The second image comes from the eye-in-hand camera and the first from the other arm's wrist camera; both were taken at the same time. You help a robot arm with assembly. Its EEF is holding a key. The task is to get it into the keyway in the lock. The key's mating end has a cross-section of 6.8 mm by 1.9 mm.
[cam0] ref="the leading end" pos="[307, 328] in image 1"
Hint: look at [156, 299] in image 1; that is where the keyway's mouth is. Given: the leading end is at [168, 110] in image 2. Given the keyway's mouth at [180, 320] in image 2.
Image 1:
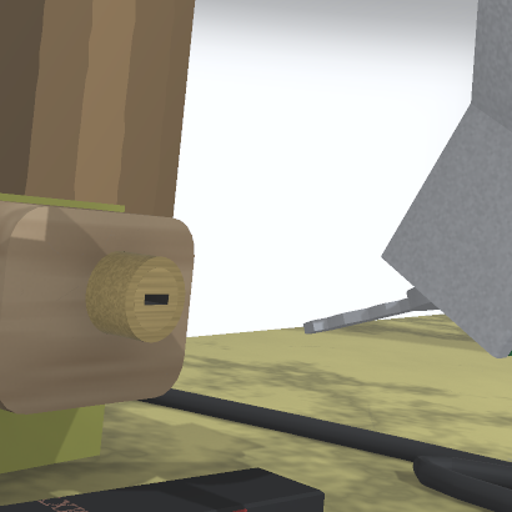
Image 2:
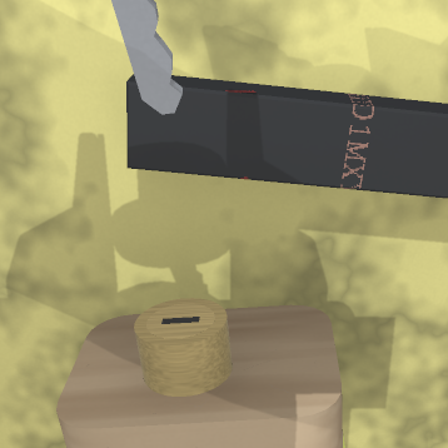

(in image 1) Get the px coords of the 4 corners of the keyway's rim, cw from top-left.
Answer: [144, 294], [168, 294], [167, 304], [143, 305]

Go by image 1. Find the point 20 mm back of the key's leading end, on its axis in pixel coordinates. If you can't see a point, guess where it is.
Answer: [410, 304]

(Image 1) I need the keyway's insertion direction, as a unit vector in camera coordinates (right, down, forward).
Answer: [-0.81, -0.08, 0.58]

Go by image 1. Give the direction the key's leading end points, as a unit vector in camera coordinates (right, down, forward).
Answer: [-0.83, 0.26, 0.49]

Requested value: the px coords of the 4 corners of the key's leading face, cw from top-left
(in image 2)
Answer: [162, 107], [175, 106], [174, 112], [162, 114]

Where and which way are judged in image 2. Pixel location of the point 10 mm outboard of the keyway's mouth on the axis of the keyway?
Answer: [173, 272]

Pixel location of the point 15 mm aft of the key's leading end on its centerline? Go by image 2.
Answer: [142, 18]

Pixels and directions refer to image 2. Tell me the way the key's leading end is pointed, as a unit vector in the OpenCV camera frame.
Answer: [0.13, 0.65, 0.75]

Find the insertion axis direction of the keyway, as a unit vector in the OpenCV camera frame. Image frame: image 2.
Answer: [0.06, 0.87, 0.48]

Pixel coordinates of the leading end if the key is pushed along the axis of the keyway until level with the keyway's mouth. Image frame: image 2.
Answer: [197, 319]

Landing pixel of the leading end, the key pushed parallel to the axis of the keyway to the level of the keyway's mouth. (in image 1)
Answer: [145, 299]

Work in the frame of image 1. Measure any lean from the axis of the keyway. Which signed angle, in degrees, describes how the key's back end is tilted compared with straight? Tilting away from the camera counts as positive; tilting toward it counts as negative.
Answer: +2°

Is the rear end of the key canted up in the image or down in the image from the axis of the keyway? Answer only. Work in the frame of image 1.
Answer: Up

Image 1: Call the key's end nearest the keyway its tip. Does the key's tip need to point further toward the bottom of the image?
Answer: No

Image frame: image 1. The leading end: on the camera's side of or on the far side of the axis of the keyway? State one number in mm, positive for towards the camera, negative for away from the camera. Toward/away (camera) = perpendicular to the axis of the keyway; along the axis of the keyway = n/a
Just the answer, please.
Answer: 3.1

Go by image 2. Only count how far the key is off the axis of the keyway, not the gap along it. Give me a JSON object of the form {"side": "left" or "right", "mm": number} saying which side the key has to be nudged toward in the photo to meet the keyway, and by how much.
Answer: {"side": "left", "mm": 3.0}

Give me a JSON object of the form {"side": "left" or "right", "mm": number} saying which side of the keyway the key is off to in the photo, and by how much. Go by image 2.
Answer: {"side": "right", "mm": 3.0}
